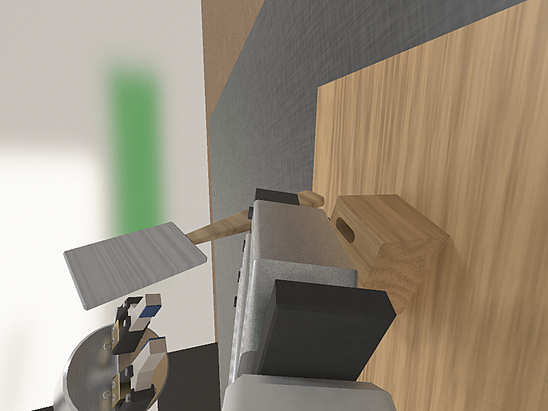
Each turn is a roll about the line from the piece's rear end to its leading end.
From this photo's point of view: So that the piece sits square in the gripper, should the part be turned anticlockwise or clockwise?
clockwise
